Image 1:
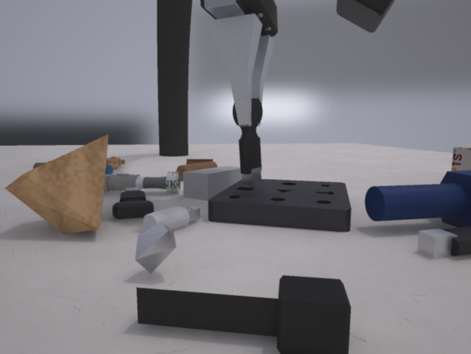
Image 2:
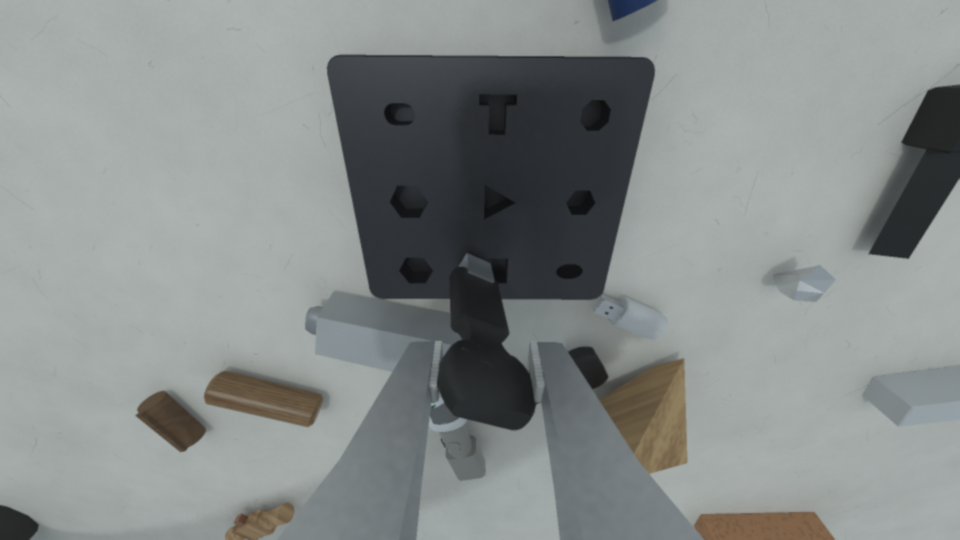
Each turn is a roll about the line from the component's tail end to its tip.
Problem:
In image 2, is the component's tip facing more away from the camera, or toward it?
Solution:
away
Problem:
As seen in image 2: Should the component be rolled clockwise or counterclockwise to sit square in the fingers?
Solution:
counterclockwise
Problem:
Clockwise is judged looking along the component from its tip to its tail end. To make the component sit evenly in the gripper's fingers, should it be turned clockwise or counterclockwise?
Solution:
clockwise
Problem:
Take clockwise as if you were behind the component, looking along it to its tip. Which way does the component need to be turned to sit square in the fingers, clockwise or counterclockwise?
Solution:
counterclockwise
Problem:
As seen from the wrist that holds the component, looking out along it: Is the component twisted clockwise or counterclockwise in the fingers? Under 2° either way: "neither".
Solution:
clockwise
